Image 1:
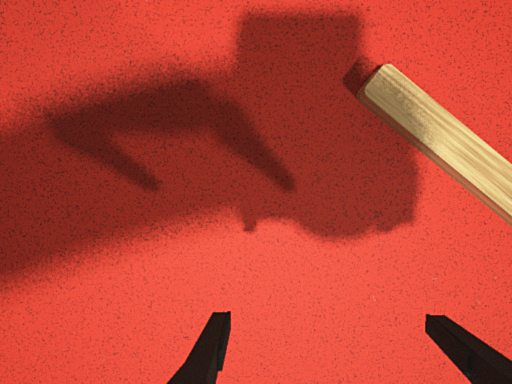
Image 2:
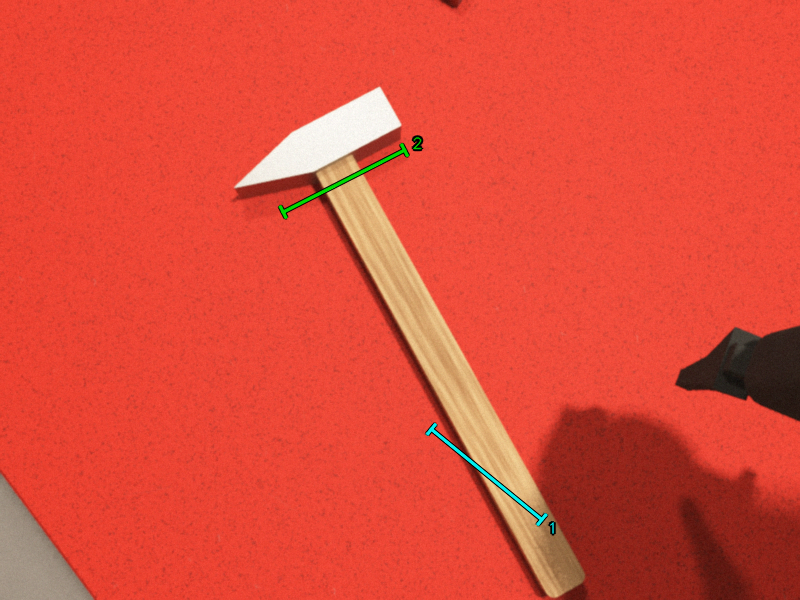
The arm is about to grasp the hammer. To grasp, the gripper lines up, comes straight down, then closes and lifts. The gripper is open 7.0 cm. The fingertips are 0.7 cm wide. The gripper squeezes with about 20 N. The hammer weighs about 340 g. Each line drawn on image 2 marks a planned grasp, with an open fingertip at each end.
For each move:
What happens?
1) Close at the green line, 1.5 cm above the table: It's held firmly, and lifts cleanly.
